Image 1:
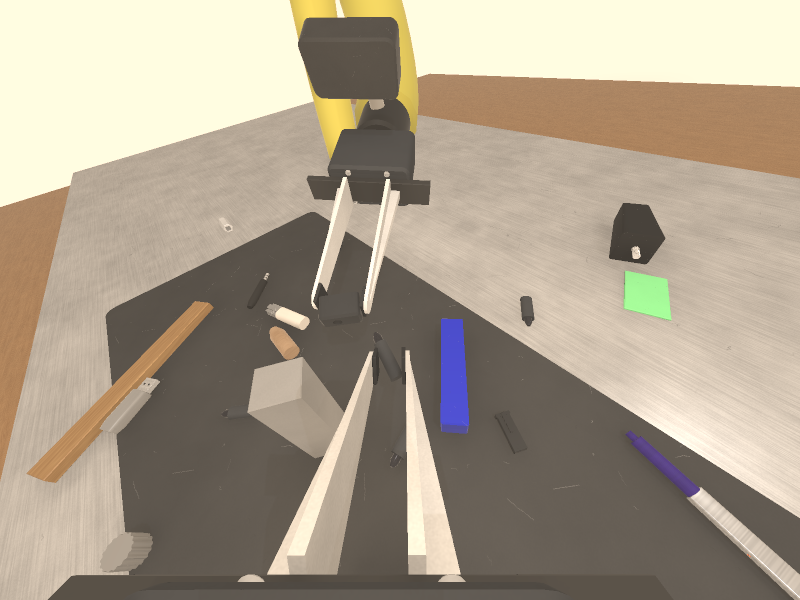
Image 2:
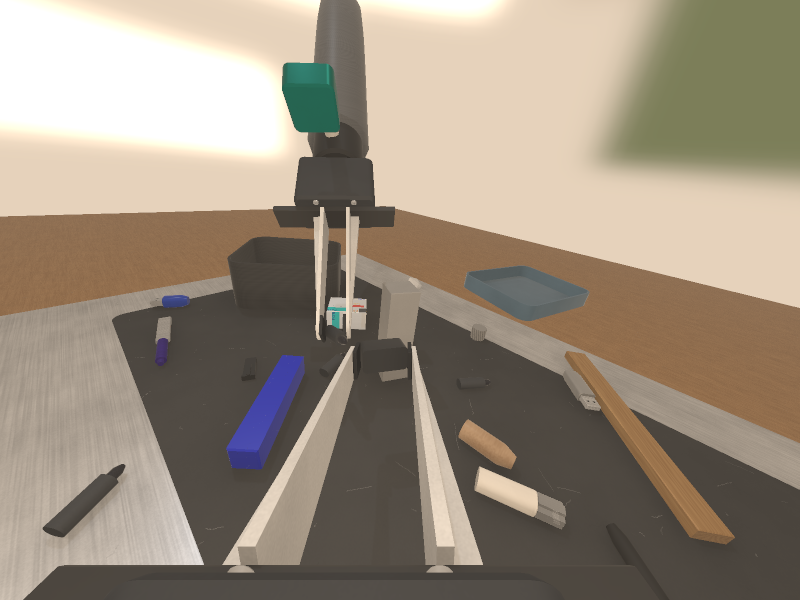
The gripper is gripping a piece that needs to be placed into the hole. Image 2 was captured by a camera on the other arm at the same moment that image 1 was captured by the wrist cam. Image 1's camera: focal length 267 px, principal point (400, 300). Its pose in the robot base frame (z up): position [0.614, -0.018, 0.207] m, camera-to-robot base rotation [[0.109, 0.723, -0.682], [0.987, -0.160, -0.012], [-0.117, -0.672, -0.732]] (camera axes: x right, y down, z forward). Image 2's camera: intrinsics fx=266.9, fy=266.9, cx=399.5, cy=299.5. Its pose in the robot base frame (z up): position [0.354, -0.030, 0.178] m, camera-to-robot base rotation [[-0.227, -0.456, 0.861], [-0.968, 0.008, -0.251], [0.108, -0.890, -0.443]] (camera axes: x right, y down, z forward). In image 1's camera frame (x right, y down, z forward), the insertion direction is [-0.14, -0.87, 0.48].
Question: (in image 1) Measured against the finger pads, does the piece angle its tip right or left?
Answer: left
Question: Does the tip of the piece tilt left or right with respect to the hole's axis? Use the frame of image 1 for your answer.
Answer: left
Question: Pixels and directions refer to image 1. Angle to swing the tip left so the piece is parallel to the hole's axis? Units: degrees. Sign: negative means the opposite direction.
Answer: -19.3
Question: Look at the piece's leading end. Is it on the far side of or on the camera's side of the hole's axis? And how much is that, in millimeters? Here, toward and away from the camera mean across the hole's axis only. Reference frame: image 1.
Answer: 6 mm to the camera's side
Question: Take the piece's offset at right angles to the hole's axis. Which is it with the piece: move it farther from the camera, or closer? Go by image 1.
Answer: Move it farther from the camera, 6 mm.
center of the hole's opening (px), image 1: (337, 322)
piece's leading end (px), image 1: (375, 332)
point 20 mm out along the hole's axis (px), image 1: (338, 350)
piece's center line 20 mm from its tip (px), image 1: (388, 359)
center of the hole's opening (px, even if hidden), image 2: (384, 349)
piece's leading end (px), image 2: (345, 342)
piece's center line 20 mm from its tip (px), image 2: (335, 335)
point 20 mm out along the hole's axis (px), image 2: (379, 338)
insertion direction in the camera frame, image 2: [0.25, 0.22, -0.94]
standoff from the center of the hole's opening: 13 mm
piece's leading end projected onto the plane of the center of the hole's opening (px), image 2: (346, 349)
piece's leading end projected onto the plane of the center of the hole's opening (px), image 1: (373, 315)
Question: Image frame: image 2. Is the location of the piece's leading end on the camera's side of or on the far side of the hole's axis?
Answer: camera's side
